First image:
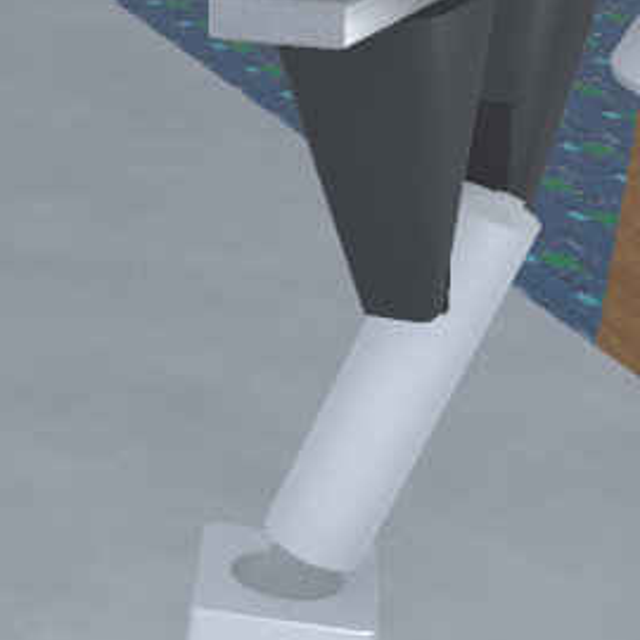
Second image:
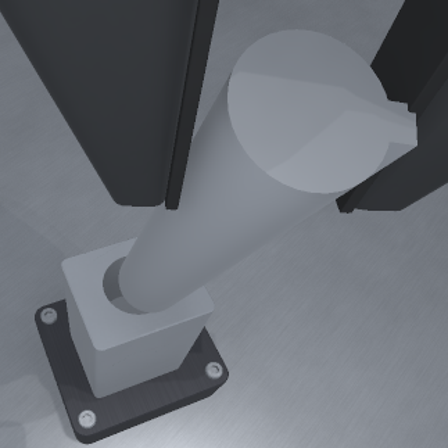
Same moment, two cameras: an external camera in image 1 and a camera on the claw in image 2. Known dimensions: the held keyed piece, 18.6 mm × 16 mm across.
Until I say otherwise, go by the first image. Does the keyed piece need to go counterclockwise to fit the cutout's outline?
Yes
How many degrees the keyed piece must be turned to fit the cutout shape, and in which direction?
23.4° counterclockwise
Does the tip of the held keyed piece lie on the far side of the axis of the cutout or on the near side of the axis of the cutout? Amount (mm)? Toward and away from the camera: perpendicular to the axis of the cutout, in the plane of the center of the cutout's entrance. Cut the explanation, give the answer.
far side, 1.9 mm
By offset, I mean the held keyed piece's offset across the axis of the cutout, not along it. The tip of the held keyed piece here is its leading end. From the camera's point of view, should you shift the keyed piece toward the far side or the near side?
The near side
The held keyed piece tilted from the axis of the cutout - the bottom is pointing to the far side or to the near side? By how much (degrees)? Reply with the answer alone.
far side, 0.2°
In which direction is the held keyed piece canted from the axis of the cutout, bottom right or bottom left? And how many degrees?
left, 17.5°
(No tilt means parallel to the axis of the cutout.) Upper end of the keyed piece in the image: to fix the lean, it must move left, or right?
left
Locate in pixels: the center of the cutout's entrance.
(287, 574)
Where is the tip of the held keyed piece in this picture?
(312, 541)
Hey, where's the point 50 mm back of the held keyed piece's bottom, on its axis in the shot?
(455, 268)
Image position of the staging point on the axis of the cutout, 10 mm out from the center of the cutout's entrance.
(294, 517)
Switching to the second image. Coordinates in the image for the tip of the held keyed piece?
(151, 280)
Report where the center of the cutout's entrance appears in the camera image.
(137, 283)
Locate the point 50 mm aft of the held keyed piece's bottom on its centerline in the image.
(252, 172)
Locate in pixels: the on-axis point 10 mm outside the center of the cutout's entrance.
(141, 261)
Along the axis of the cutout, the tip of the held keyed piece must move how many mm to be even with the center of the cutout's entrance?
5.5 mm
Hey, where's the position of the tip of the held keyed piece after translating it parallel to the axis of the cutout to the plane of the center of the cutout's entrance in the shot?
(148, 291)
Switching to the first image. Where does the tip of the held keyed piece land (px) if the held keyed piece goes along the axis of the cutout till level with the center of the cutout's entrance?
(307, 572)
